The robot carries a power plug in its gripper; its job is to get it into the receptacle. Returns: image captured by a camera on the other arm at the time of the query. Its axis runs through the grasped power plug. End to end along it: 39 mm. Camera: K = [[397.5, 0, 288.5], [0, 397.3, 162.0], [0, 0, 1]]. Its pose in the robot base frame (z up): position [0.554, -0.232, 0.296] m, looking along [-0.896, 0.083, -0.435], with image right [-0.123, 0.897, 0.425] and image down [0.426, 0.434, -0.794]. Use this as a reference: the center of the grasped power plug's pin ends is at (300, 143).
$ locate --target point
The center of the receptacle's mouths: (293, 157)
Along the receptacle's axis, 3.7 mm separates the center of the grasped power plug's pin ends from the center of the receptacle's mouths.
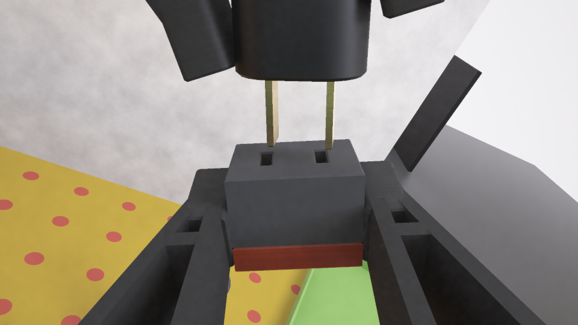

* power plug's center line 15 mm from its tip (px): (301, 76)
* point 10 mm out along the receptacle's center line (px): (291, 115)
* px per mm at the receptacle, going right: 4.3
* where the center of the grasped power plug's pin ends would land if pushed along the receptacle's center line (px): (301, 158)

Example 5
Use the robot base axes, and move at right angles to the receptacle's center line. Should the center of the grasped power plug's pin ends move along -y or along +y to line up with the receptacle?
-y

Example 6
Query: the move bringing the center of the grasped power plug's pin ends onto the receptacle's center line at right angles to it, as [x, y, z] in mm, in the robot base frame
[-1.0, -1.7, -0.9]

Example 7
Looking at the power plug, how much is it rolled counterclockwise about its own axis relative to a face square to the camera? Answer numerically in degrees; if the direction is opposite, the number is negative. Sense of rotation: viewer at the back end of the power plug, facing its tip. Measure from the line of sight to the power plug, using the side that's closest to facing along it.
-7

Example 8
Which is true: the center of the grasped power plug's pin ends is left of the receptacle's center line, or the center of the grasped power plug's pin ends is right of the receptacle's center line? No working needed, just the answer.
right

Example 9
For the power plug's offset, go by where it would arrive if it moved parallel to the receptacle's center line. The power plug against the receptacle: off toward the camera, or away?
toward the camera

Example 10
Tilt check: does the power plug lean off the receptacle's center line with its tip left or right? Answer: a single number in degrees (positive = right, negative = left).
-2

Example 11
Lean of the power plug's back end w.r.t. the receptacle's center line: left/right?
right

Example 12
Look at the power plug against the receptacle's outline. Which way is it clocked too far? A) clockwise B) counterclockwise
A

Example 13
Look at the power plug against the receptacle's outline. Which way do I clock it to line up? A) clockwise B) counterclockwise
B

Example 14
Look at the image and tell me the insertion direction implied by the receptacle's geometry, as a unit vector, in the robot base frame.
[0.03, 0.47, -0.88]

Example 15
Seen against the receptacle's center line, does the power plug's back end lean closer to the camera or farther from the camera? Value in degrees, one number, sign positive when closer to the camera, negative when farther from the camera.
0
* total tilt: 2 degrees
